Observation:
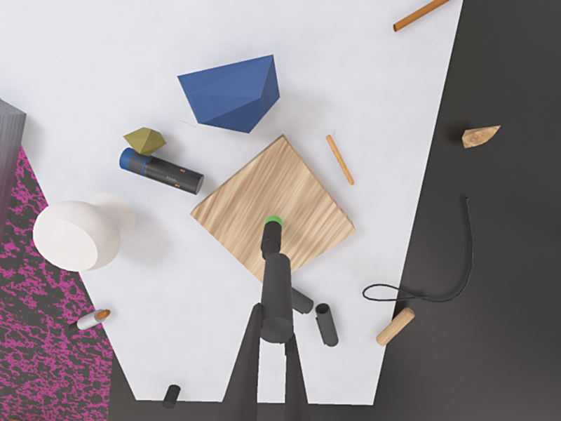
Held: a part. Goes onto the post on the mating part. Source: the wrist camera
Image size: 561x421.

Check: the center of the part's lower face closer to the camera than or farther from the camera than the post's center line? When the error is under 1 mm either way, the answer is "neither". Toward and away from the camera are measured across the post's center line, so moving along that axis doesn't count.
Closer
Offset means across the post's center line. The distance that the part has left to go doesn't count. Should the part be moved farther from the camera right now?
Yes
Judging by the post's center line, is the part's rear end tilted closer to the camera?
Yes
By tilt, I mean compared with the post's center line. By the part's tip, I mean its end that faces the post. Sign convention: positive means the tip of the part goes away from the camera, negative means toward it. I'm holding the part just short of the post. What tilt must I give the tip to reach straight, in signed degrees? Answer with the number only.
-2
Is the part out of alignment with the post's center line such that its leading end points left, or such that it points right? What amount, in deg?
Left, 1°
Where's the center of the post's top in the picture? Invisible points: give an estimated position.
(269, 260)
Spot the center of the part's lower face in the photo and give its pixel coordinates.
(277, 263)
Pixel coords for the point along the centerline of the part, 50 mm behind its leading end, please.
(276, 319)
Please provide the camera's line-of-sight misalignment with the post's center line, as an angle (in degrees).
36°
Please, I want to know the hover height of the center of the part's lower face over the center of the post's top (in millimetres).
9 mm
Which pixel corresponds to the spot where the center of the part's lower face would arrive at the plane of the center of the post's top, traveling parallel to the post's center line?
(278, 255)
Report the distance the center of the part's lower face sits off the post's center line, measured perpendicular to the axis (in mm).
8 mm
